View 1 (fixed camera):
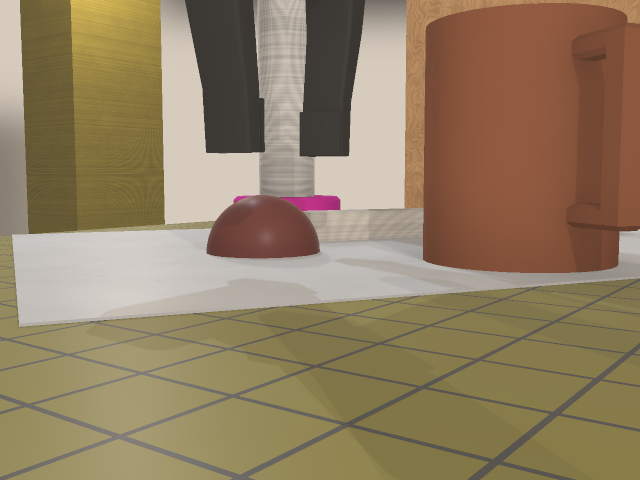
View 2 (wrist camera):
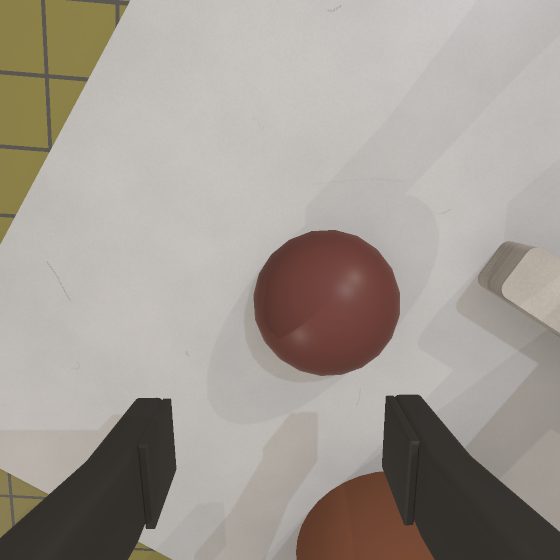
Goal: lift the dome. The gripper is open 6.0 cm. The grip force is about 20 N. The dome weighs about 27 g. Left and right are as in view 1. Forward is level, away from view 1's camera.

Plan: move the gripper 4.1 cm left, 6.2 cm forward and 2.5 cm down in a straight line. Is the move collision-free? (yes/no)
yes
